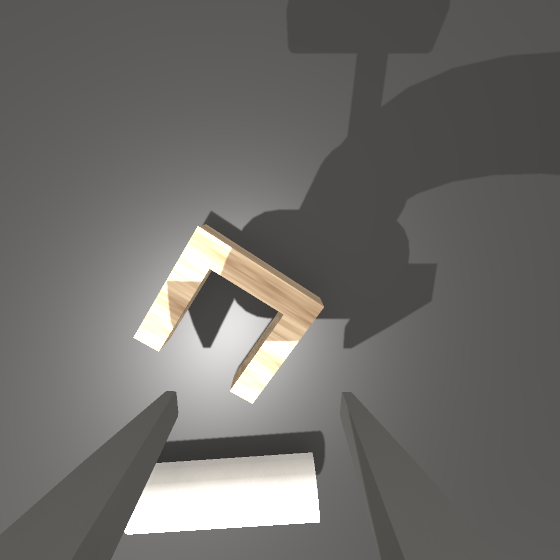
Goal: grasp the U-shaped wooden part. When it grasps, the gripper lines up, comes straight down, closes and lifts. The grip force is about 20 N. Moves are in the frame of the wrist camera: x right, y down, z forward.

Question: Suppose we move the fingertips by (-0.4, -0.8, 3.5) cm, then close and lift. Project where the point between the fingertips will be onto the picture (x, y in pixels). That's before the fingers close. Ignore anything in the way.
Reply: (256, 367)

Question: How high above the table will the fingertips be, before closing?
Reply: 0.7 cm

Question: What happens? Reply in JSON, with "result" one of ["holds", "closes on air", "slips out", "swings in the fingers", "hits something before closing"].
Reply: {"result": "holds"}

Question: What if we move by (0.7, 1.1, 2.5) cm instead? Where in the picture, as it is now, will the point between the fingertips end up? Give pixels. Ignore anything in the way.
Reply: (273, 402)

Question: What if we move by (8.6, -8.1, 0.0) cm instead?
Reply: (419, 253)

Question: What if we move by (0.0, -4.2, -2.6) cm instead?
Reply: (254, 334)

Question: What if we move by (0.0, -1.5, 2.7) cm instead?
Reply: (262, 360)
